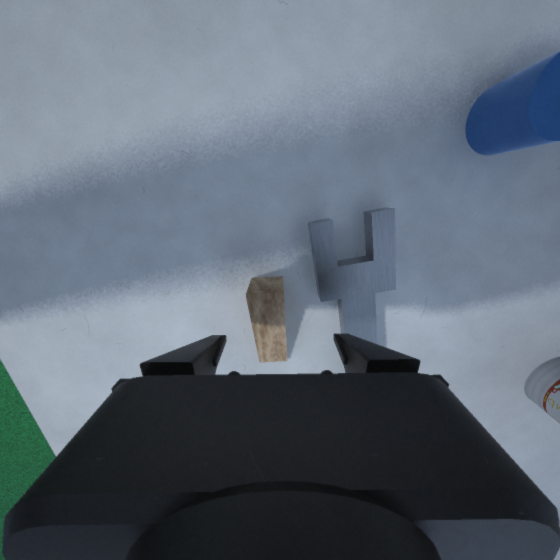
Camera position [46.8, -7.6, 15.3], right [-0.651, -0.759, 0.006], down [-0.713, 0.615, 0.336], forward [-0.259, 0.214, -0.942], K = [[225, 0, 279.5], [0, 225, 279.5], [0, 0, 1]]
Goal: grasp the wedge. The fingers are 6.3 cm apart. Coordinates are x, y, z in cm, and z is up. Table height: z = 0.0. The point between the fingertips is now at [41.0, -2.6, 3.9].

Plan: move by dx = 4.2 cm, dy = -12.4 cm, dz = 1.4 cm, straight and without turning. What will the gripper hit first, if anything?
Nothing

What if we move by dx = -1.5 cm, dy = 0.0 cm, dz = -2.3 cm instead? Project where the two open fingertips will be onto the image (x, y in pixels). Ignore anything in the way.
[248, 332] and [338, 331]

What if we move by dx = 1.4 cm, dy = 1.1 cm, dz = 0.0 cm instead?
[196, 332] and [303, 331]

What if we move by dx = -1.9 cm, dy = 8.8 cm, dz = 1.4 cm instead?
[145, 446] and [244, 445]

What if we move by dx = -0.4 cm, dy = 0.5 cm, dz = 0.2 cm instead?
[224, 349] and [331, 347]

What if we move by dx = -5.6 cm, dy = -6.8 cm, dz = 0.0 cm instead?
[376, 334] and [483, 333]

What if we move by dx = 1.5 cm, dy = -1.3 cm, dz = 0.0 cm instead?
[223, 307] and [336, 306]

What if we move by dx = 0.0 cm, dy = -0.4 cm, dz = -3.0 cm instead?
[239, 310] and [327, 309]
